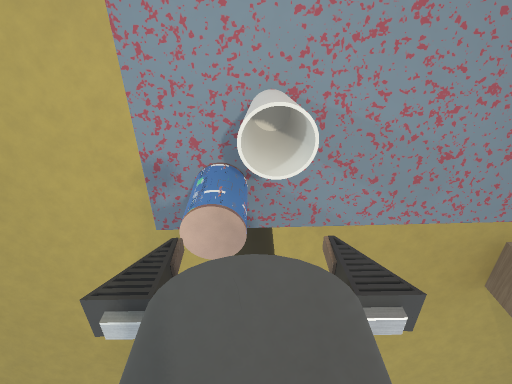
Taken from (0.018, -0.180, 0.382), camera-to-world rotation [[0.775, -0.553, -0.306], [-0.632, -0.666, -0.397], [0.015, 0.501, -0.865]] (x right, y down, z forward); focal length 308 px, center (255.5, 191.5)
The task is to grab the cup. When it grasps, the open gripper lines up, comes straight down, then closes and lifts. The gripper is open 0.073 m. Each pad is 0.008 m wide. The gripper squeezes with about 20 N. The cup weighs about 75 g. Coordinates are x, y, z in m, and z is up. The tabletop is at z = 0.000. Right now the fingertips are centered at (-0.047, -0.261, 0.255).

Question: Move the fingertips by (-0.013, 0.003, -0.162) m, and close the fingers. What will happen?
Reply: It's held firmly, and lifts cleanly.

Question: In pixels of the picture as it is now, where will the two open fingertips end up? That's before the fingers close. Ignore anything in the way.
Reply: (202, 142) and (276, 142)
